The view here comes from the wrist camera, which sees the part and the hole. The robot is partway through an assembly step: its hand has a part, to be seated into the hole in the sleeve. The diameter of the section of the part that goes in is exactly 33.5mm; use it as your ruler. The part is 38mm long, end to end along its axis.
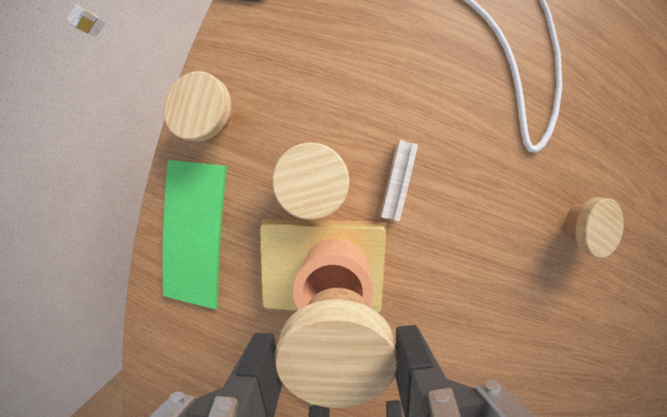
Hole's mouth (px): (332, 293)
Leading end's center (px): (337, 316)
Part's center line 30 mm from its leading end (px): (336, 356)
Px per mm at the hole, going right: 1.8
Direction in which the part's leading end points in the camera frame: [0.03, -0.21, 0.98]
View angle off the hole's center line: 21.7°
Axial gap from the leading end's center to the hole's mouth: 29.6 mm
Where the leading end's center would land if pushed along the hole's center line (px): (339, 293)
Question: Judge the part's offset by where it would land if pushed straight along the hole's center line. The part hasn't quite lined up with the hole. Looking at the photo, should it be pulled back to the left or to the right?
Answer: It should be pulled back to the left.
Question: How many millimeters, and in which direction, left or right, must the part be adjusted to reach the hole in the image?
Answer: 3.7 mm, left
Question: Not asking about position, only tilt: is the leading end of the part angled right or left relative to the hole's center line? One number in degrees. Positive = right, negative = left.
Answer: -1.7
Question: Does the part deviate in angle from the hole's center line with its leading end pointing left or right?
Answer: Left
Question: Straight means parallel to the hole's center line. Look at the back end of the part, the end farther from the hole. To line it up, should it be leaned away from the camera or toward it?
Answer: Toward it
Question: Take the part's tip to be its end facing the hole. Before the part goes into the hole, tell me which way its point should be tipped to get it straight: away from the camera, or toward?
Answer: Away
